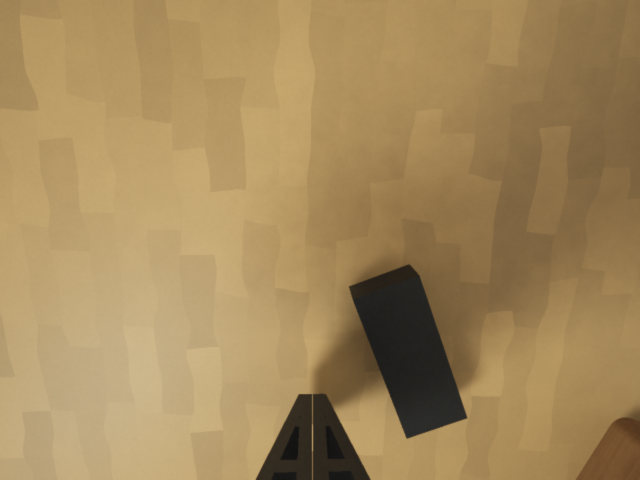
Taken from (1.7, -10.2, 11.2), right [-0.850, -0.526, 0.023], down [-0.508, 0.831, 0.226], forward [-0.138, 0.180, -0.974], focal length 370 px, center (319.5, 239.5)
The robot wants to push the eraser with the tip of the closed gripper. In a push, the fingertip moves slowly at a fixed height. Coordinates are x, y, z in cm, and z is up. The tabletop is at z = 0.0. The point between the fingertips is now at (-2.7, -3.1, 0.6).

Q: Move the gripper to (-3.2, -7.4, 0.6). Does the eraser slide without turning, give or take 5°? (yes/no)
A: no
